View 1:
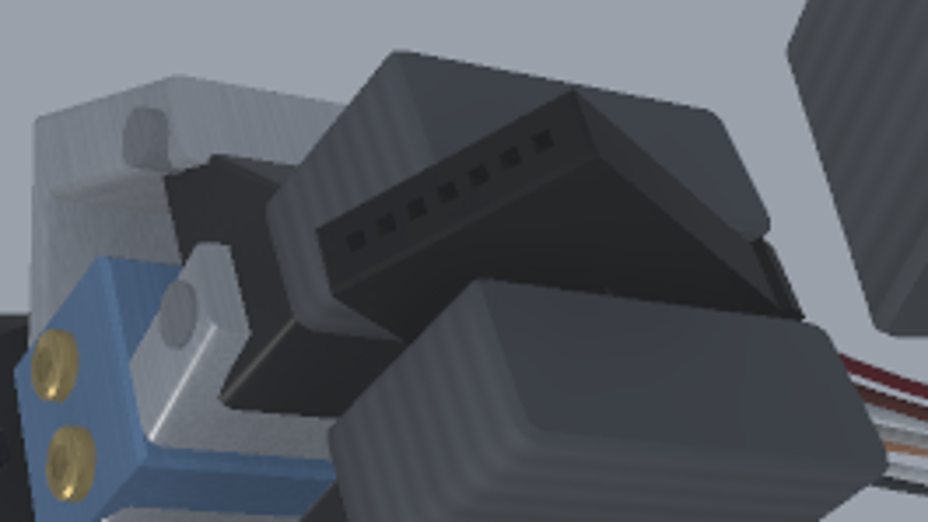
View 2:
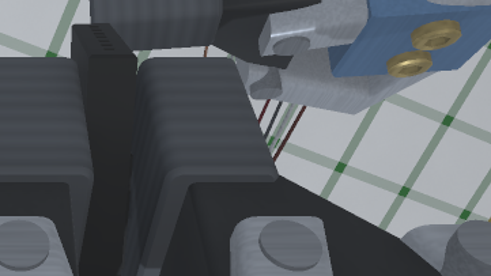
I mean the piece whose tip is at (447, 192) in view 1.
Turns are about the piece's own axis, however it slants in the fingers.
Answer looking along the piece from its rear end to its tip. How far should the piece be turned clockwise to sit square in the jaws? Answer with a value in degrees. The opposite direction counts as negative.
2
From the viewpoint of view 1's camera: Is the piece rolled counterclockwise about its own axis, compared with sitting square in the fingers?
No
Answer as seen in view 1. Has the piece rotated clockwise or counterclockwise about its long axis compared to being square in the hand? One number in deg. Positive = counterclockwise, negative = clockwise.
-2
